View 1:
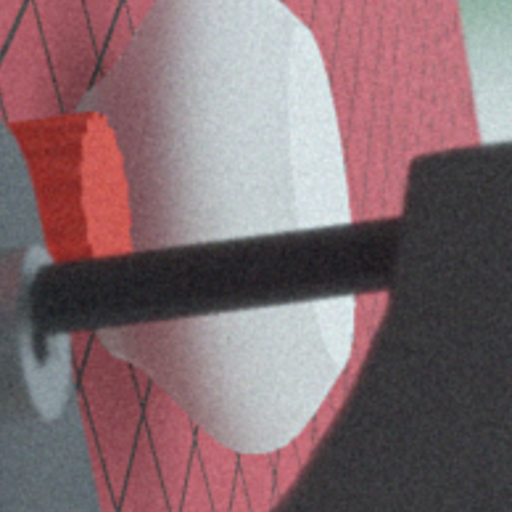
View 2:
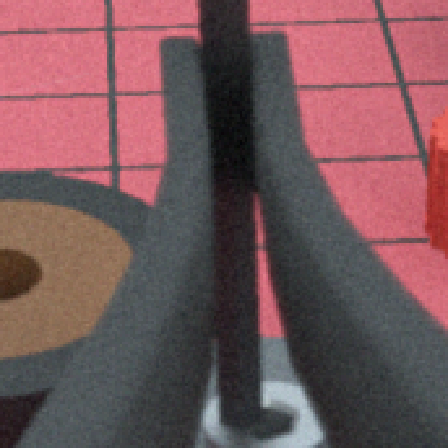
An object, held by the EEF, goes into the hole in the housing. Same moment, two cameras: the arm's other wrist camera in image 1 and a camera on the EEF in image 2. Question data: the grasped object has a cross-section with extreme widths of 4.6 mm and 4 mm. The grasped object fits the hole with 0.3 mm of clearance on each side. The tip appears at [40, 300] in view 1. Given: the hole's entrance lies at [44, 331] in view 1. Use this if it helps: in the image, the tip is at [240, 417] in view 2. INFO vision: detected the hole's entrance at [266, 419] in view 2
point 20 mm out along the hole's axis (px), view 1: [351, 291]
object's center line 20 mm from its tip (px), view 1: [345, 259]
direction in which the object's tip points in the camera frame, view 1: [-0.99, 0.14, 0.09]
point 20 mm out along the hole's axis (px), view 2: [268, 228]
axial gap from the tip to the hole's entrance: 0 mm
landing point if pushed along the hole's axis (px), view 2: [240, 419]
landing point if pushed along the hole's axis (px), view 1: [36, 301]
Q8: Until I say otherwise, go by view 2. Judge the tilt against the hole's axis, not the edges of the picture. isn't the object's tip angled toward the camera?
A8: no
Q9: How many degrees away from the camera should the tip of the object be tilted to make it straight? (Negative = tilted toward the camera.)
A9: -3°
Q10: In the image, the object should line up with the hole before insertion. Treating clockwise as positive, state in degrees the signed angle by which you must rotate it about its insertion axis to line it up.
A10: +11°
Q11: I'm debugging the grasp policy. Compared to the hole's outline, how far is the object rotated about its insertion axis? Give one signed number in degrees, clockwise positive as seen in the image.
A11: -11°
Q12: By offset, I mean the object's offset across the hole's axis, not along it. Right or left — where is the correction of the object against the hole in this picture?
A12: Right
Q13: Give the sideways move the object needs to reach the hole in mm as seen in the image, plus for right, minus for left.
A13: +2 mm
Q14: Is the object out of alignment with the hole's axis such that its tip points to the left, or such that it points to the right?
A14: right
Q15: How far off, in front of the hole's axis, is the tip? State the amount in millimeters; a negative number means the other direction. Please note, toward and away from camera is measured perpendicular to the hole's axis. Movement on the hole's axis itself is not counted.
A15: 0
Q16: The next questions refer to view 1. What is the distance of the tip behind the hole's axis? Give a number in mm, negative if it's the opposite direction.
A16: -1
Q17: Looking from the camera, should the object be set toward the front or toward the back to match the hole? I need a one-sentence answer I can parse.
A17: It should be set toward the back.
